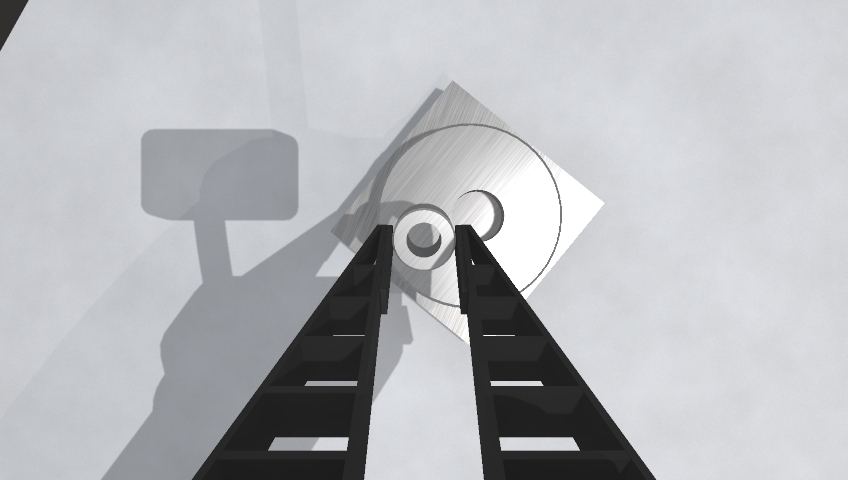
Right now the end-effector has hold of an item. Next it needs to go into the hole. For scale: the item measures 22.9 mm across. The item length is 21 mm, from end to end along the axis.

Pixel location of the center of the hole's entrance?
[477, 216]
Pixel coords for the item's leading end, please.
[424, 232]
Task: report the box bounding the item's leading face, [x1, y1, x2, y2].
[395, 203, 452, 260]
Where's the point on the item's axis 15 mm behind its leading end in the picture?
[424, 237]
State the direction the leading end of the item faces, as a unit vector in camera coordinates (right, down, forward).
[0.00, -0.15, 0.99]
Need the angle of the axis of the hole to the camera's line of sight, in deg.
5
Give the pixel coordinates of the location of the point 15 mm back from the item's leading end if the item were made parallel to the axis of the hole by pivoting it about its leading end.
[423, 231]
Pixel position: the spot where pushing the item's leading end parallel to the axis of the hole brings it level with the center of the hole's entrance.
[425, 232]
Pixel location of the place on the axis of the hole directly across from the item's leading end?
[484, 213]
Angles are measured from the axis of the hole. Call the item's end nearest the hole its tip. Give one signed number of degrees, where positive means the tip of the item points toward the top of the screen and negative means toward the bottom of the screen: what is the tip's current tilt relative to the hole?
8
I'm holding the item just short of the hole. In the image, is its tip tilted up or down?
Up
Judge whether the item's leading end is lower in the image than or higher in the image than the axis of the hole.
Lower
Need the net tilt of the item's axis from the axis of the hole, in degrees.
8
